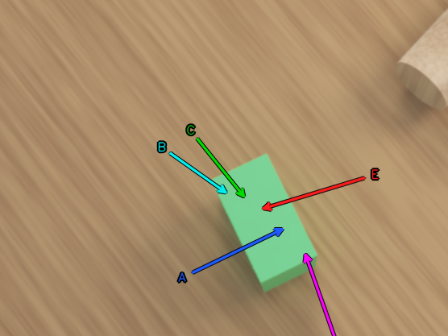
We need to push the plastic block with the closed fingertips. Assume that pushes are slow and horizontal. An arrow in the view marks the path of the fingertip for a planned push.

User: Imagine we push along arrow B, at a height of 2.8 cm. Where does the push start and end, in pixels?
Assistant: From [170, 153] to [225, 192]

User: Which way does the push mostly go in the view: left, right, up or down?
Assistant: right

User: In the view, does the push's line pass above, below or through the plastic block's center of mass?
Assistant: Through it

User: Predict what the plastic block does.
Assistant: It slides along with almost no turn.
